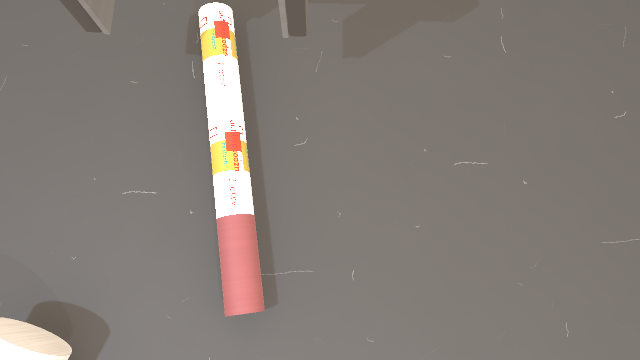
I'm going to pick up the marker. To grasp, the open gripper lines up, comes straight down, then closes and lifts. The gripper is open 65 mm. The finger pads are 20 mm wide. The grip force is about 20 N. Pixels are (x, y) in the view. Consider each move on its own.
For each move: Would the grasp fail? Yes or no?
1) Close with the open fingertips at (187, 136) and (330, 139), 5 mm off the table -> No
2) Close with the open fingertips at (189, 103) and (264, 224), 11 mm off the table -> Yes
